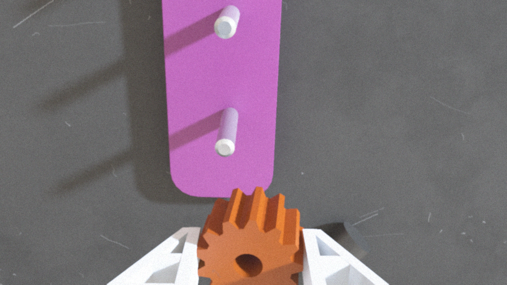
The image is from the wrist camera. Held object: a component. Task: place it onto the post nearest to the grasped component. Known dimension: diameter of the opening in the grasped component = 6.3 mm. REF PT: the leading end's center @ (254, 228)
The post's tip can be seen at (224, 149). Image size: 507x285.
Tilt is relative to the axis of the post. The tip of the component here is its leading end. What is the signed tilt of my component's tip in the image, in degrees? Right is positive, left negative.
6°
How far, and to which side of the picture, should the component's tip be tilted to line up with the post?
6° to the left
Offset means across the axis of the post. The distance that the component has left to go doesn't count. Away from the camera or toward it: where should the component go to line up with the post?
Toward it
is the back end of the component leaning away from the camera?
yes
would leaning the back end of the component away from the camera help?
no
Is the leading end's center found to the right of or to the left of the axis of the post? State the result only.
right
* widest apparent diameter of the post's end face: 13 px
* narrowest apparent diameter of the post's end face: 11 px
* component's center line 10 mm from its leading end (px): (249, 255)
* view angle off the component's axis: 36 degrees
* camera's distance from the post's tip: 13.5 cm
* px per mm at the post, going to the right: 3.3
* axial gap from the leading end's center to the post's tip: 33.9 mm
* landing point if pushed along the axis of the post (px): (255, 166)
